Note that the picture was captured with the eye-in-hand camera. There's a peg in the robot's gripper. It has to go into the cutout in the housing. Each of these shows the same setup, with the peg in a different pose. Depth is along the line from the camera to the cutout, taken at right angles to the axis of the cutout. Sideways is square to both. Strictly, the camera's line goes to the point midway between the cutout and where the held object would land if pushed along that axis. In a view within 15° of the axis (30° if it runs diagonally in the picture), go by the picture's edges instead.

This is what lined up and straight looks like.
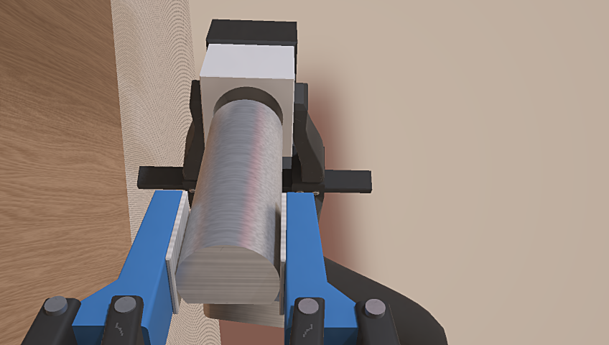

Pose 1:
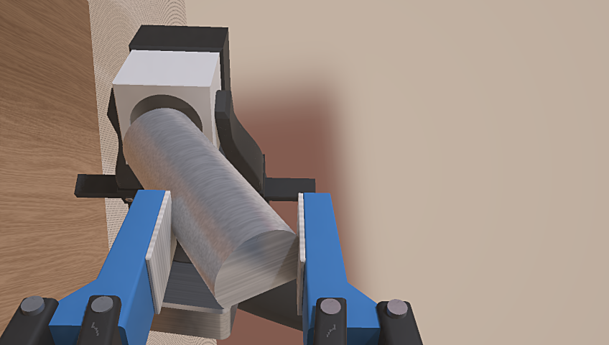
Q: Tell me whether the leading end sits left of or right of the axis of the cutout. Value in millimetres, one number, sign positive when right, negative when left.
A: -0.1
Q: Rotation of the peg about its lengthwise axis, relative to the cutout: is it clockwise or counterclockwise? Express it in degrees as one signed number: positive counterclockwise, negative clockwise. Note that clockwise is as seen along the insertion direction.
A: 0
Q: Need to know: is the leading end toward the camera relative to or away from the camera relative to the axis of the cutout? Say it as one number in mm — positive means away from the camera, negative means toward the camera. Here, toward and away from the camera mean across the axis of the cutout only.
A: 0.1
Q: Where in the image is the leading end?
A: [160, 142]
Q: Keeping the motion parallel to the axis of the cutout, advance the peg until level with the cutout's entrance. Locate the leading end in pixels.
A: [166, 127]

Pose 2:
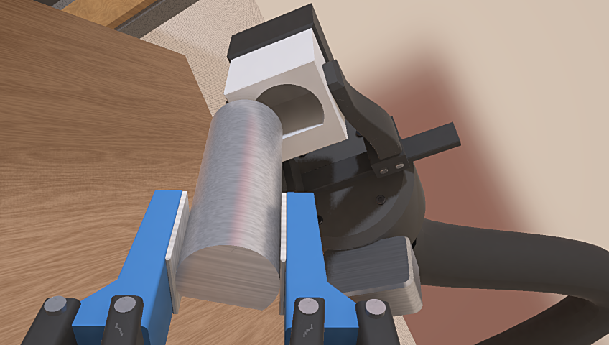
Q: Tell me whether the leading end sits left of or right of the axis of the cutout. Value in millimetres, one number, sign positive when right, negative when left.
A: -15.2
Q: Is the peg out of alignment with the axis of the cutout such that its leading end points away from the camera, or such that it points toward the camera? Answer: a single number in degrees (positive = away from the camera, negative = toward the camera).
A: 0
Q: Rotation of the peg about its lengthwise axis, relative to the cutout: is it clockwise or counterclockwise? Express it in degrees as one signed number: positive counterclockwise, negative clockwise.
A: -38
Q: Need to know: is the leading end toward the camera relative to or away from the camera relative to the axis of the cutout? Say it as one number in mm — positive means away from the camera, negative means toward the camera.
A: 6.7
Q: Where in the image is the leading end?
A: [246, 132]
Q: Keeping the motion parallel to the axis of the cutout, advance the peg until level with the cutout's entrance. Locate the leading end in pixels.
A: [246, 129]
